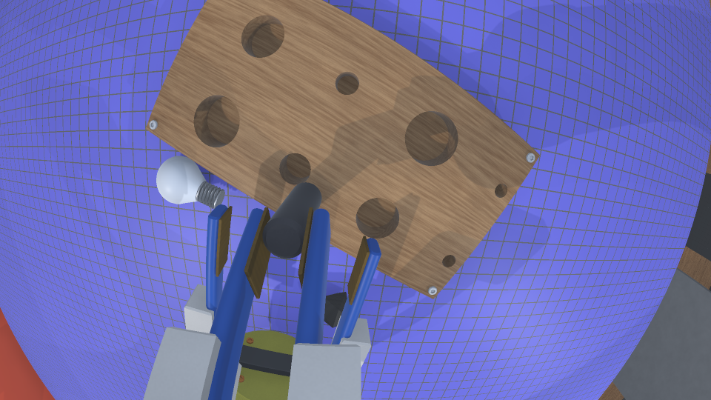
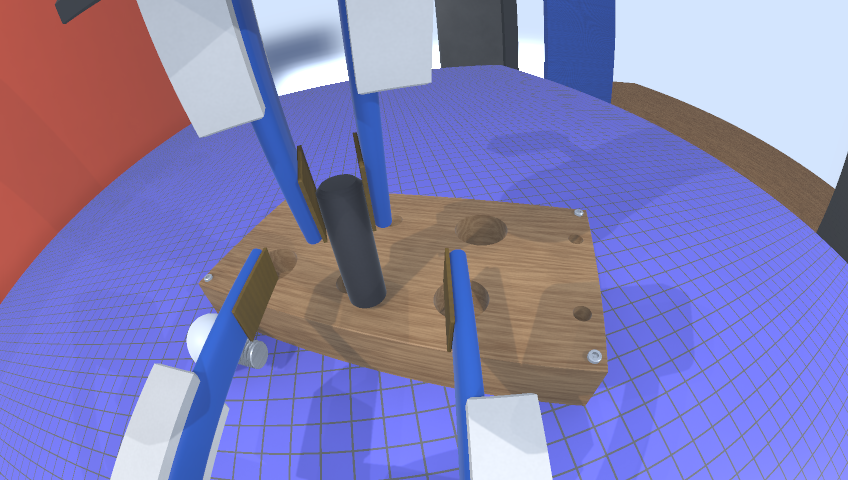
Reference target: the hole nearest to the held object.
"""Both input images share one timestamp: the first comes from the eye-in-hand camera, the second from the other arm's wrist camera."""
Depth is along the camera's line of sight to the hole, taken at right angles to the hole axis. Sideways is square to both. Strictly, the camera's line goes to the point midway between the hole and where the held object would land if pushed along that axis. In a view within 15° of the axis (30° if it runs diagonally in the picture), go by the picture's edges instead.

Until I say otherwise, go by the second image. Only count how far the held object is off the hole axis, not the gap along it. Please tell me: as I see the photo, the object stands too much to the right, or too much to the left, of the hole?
Too much to the right
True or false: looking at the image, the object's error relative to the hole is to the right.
True
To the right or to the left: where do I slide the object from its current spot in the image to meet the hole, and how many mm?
To the left, 4.4 mm
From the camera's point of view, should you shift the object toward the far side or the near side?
The far side
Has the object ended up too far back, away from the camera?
No
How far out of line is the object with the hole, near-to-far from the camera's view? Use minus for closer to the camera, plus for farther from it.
-14.7 mm
